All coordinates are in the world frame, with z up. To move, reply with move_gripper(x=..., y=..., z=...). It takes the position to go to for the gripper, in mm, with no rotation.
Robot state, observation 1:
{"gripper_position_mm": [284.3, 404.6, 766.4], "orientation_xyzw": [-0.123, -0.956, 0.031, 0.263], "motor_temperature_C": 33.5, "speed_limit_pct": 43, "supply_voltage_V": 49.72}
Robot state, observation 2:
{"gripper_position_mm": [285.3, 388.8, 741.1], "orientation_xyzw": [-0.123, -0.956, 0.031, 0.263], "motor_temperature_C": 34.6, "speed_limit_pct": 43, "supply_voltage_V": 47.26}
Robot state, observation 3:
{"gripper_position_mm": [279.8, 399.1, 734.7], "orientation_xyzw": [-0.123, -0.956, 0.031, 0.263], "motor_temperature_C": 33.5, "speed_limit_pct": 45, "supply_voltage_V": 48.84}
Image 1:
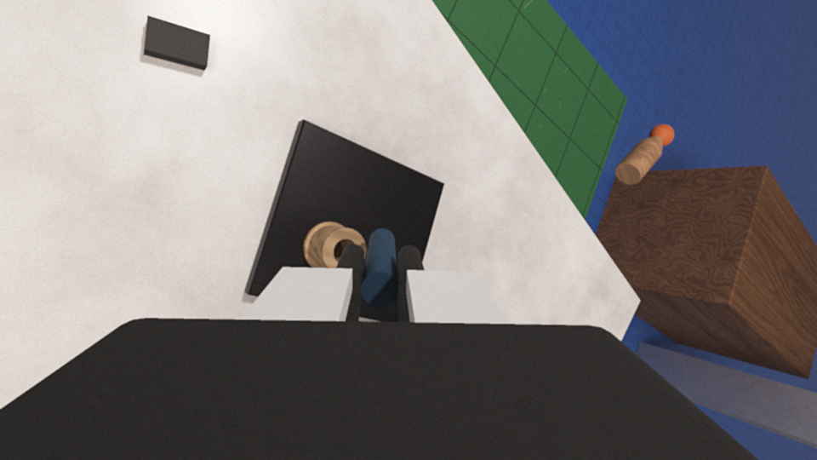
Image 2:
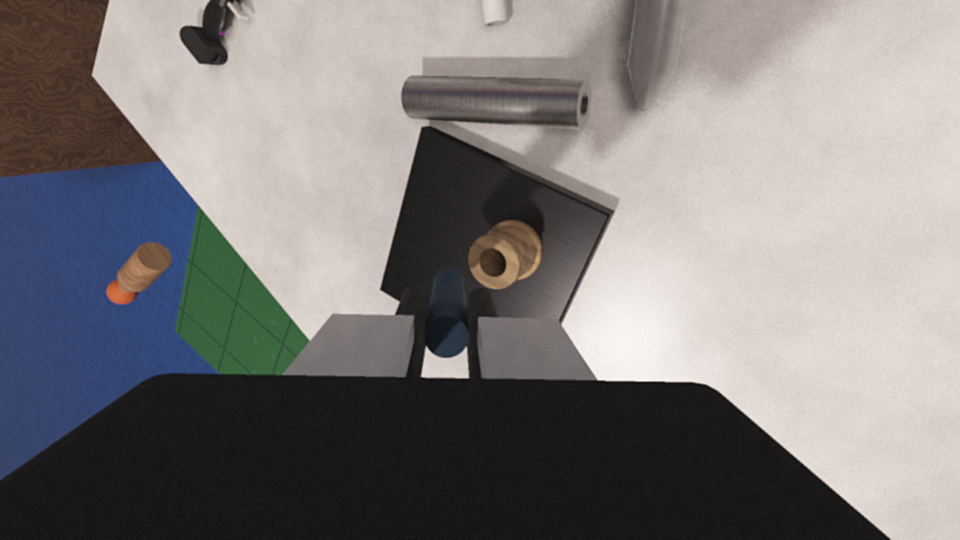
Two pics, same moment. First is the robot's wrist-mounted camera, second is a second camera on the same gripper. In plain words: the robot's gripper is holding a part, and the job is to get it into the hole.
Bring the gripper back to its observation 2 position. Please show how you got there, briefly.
Now at [279.8, 399.1, 734.7]
Move by [5.5, -10.3, 6.4]
x: 279.8 + 5.5 = 285.3
y: 399.1 - 10.3 = 388.8
z: 734.7 + 6.4 = 741.1
Answer: move_gripper(x=285.3, y=388.8, z=741.1)
